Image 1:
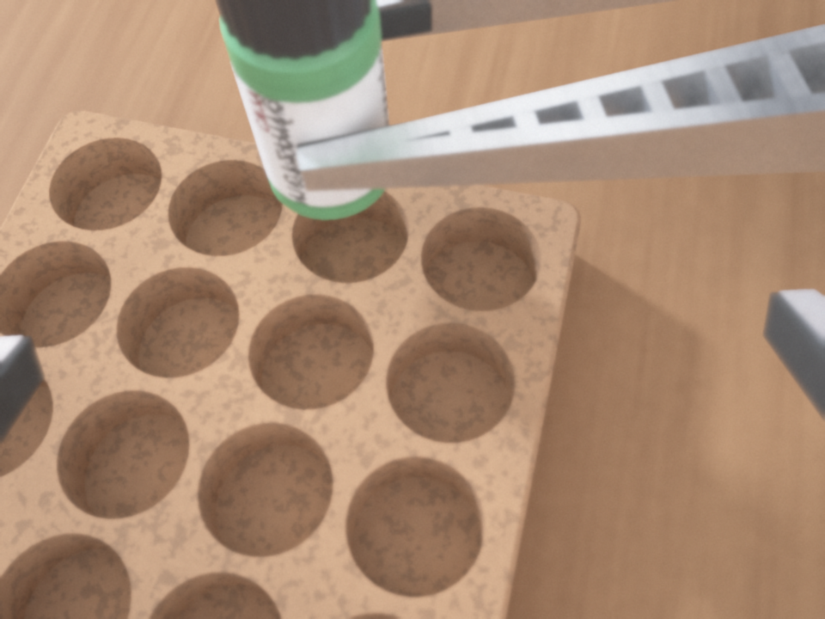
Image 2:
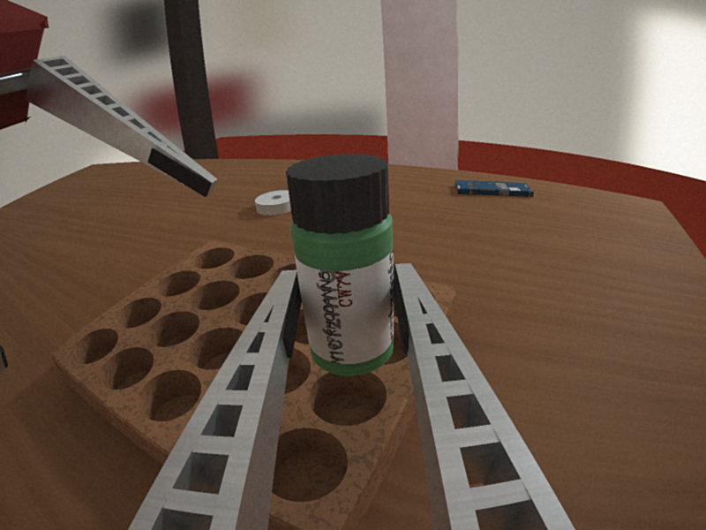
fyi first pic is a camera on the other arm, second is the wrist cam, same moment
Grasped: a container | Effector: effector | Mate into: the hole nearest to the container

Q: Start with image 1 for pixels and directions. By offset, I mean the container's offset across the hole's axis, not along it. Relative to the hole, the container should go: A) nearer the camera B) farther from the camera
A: A
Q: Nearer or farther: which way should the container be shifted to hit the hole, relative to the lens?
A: Nearer
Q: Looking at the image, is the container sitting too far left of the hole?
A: Yes
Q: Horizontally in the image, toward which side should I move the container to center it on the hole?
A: The right.
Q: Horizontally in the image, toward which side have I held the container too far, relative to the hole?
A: The left.
